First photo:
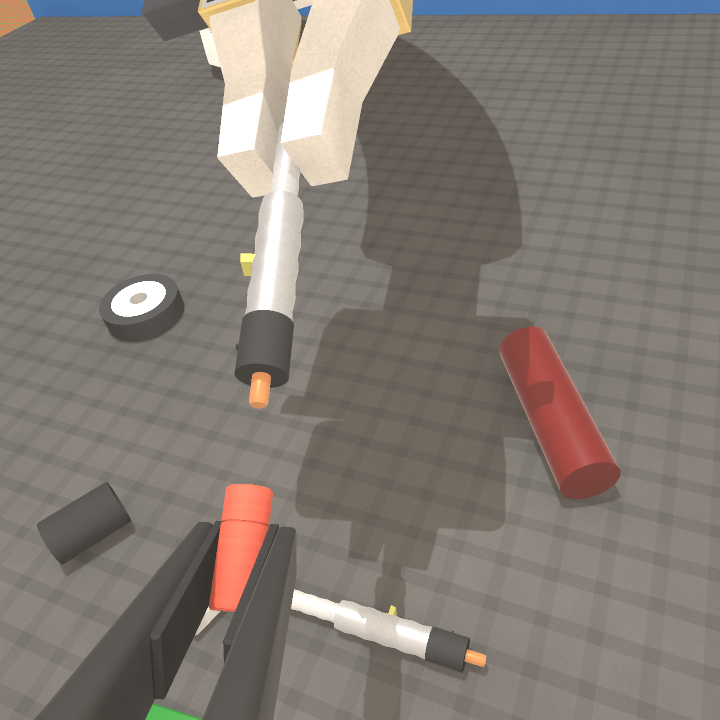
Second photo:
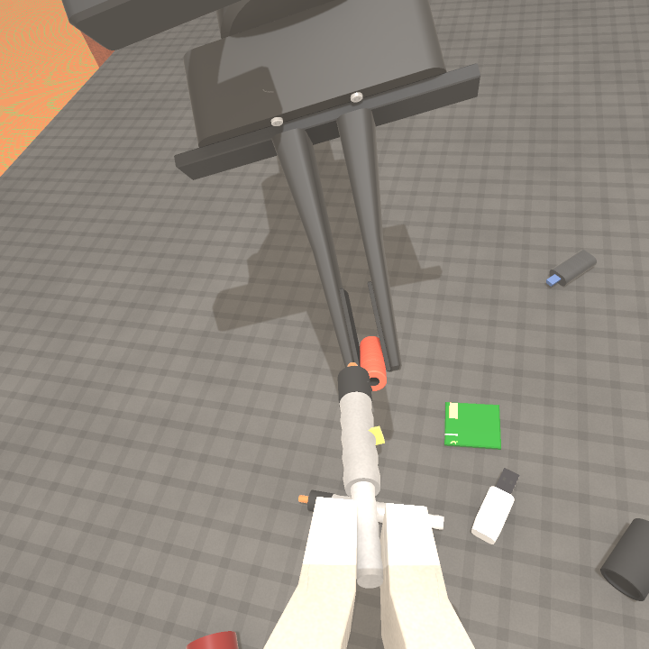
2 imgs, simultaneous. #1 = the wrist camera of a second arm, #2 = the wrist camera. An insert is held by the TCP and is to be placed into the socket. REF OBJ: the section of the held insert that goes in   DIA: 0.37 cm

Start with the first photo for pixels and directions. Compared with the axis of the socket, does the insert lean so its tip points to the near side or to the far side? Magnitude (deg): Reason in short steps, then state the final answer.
Tip at (258,405)
50 mm back along its center line: (282,205)
If it were straight, that would be at (286,193)
The difference has a component of 11.8 px to the far side
At about 2.73 px/mm, that's 11.8 / 2.73 = 4.3 mm
Its back end leans asin(4.3 / 50) = 5° that way, so its tip points to the near side
=> Near side, 5 degrees
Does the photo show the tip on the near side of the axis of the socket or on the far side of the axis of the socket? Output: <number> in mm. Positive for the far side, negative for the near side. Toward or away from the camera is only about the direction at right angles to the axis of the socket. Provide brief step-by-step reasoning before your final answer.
The first photo: tip at (258,405), socket at (249,488)
The second photo: tip at (352,365), socket at (373,381)
Let g be the gap along the axis, d the offset away from the first photo's camera, and s the offset to the right in the first photo
s ≈ -0.6 mm
In the first photo it looks 15.7 mm out along the axis: 0.98 g - 0.2 d = 15.7
In the second photo it looks -5.8 mm out along the axis: 0.62 g + 0.72 d + 0.32 s = -5.8
Solving: g = 12.3 mm, d = -18.4 mm
=> -18.4
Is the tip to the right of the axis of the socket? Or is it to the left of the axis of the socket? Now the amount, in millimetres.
Left, 0.6 mm
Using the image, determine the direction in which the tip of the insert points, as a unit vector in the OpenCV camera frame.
[-0.04, 0.88, -0.47]
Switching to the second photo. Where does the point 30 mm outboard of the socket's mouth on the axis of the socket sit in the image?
(377,438)
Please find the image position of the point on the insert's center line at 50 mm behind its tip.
(362,488)
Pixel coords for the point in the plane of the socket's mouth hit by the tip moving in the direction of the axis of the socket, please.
(352,345)
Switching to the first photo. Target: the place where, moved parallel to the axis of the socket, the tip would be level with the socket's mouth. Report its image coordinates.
(249,468)
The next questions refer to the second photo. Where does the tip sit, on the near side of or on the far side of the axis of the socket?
Near side
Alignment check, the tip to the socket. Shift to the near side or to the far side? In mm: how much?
Far side, 16.9 mm
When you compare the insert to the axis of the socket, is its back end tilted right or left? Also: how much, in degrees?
Right, 3 degrees
